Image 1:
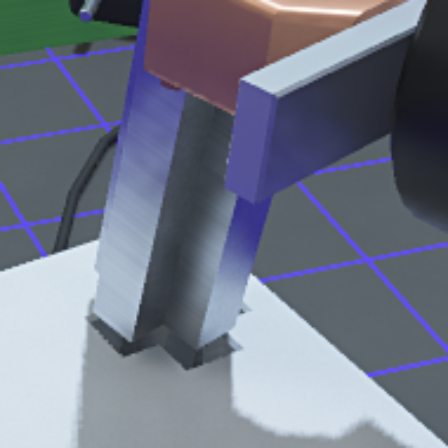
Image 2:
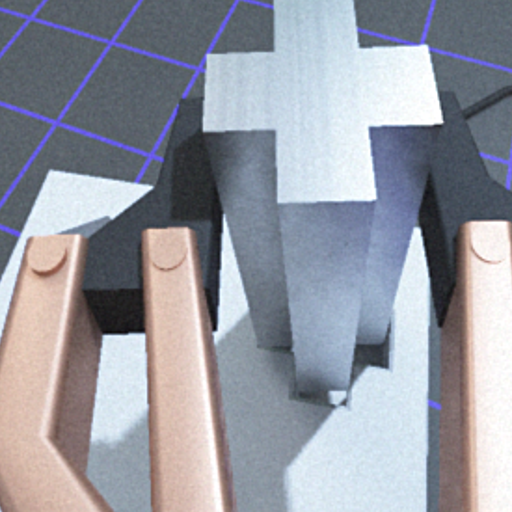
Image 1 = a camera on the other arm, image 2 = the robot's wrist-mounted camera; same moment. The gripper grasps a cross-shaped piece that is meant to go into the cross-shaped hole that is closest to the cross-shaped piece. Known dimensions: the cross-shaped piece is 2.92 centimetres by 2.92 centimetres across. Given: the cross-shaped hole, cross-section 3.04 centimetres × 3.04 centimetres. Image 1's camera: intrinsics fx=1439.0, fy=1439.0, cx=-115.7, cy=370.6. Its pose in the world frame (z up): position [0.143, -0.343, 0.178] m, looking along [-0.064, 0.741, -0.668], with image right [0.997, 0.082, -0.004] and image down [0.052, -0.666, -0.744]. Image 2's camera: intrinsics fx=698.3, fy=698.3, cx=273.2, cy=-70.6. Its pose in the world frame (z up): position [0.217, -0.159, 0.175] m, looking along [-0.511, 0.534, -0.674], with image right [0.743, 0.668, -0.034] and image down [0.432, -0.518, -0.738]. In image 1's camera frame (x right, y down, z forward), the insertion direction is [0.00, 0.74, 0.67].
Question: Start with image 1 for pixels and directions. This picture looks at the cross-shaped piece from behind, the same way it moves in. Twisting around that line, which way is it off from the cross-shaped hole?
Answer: Counterclockwise.
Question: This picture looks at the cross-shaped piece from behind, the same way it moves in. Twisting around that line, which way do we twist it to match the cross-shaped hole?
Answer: Clockwise.
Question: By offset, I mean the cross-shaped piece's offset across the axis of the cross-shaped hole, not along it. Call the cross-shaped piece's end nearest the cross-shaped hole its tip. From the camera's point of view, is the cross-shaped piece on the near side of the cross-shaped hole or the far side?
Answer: The near side.
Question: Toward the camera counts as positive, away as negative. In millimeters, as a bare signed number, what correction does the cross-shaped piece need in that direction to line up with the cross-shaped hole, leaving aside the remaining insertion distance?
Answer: -1
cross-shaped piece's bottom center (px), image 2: (319, 319)
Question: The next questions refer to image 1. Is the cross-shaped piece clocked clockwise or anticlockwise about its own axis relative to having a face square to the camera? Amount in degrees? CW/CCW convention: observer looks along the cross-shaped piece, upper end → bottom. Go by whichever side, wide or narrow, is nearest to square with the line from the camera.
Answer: clockwise, 36 degrees
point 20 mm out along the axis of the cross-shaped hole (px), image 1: (181, 235)
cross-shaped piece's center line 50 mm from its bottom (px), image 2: (319, 245)
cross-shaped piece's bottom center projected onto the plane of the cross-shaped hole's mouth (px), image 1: (160, 316)
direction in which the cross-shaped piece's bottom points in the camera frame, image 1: [-0.03, 0.69, 0.72]
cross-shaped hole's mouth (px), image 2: (327, 328)
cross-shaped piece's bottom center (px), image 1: (163, 297)
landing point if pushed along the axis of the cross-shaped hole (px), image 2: (319, 326)
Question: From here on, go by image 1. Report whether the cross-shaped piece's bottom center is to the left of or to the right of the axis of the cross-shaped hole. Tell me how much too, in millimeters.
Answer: left, 2 mm
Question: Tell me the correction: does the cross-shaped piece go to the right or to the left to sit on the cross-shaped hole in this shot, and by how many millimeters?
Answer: To the right, 2 millimeters
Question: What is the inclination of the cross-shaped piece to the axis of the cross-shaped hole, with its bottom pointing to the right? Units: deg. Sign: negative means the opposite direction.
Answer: -3
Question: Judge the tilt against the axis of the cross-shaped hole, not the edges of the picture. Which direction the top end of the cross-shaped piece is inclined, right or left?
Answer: It is inclined to the right.
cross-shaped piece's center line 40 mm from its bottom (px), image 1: (200, 138)
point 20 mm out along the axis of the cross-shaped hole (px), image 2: (329, 296)
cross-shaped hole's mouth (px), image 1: (168, 313)
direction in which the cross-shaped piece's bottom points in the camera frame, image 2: [0.05, 0.68, 0.73]
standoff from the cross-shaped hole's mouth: 5 mm
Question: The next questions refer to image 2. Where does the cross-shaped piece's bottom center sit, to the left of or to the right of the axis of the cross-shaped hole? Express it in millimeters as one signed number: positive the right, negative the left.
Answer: -2
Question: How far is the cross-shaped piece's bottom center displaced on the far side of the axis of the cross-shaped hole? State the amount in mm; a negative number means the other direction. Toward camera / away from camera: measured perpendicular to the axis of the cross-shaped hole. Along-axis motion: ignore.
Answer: 0
